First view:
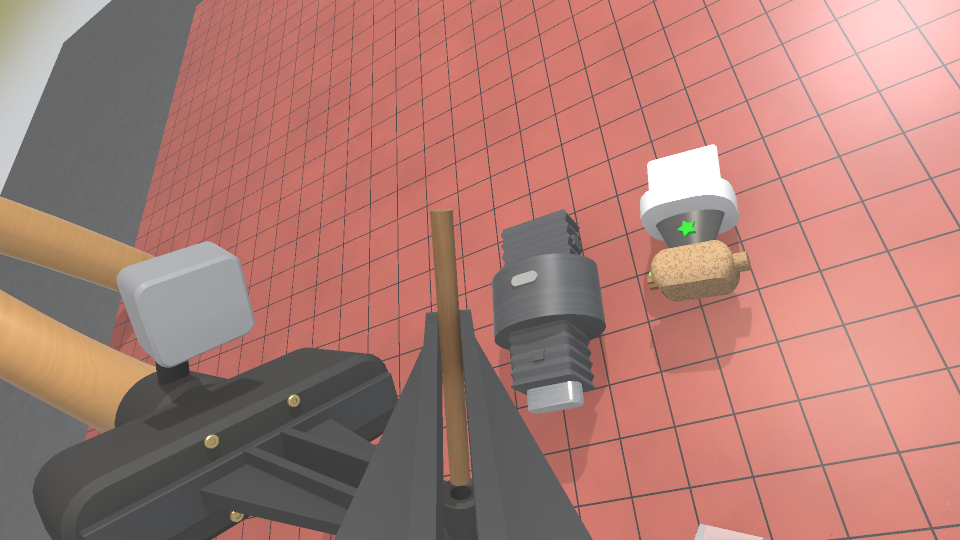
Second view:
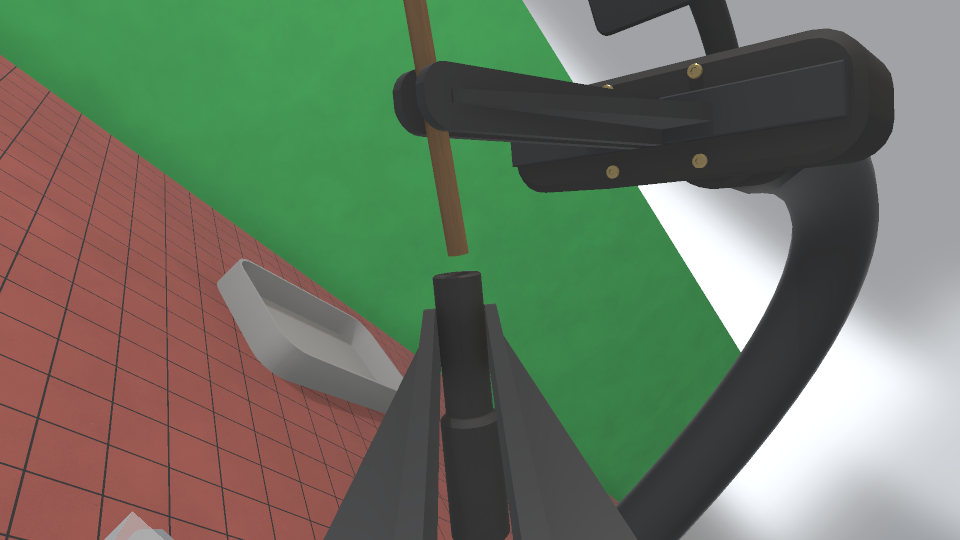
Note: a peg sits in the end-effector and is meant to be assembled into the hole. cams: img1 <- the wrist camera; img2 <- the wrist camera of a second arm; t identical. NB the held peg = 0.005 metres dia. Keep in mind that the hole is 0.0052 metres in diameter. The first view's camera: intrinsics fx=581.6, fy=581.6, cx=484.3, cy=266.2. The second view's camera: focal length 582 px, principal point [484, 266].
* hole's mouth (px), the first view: [460, 491]
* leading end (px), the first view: [460, 479]
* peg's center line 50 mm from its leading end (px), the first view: [446, 282]
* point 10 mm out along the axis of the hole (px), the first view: [458, 457]
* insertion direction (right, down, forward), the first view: [0.05, 0.94, 0.33]
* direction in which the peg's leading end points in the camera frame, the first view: [0.05, 0.97, 0.22]
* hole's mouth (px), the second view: [456, 273]
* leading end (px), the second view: [458, 254]
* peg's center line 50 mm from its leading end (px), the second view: [420, 33]
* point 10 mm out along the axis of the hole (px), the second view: [452, 231]
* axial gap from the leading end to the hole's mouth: 0.45 cm
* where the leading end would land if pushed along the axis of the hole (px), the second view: [460, 273]
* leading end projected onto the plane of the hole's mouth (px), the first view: [461, 494]
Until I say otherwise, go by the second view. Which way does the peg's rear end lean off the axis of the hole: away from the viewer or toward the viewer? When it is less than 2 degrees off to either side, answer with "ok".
toward
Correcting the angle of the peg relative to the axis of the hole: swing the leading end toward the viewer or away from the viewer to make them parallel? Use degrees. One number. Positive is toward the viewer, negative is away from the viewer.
4
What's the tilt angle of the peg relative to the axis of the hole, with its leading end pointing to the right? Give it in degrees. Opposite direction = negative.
4
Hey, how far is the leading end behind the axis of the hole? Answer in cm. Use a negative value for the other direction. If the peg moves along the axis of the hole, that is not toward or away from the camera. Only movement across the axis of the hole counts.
0.10
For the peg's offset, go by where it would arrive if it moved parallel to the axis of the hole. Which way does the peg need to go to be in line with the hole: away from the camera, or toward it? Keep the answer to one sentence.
It needs to go toward the camera.
